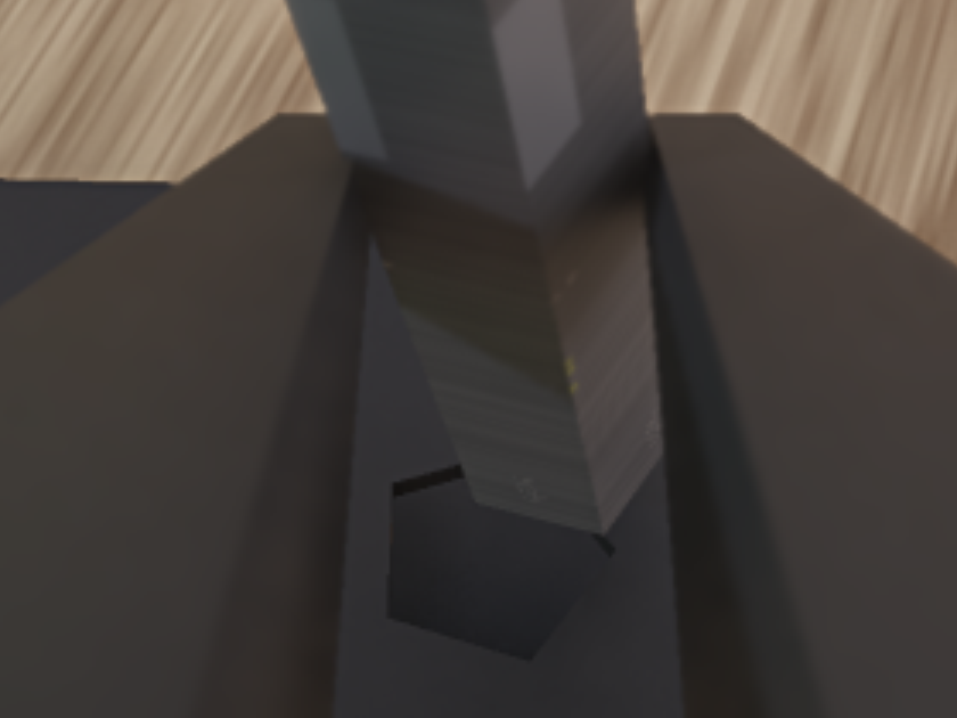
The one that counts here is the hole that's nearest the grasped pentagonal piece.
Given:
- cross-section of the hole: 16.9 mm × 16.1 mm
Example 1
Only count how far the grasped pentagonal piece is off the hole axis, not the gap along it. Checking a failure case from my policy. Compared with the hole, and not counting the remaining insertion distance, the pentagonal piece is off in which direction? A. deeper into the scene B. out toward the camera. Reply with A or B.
A

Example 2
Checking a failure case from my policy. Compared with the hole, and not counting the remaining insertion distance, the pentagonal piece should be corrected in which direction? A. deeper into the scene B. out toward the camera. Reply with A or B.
B

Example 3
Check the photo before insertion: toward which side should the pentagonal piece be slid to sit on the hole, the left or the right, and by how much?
The left, 5.1 mm

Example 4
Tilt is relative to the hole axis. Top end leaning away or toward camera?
toward

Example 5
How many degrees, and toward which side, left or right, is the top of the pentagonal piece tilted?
6.6 degrees, left

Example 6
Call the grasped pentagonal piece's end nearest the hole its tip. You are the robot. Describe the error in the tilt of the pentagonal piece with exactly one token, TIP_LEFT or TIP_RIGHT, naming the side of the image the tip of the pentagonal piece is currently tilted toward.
TIP_RIGHT
